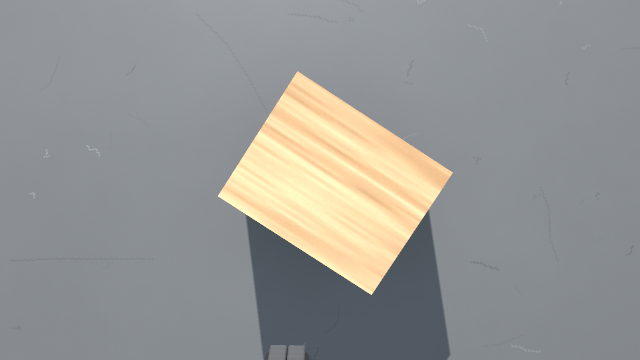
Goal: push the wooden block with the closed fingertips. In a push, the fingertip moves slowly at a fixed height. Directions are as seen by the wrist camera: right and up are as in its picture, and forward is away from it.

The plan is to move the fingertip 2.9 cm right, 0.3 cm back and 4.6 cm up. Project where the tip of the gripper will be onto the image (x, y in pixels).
(382, 210)

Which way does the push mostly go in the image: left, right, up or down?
up

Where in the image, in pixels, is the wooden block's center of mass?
(333, 180)

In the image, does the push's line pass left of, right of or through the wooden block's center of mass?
Right of it

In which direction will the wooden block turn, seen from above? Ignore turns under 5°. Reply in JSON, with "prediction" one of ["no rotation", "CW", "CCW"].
{"prediction": "CCW"}
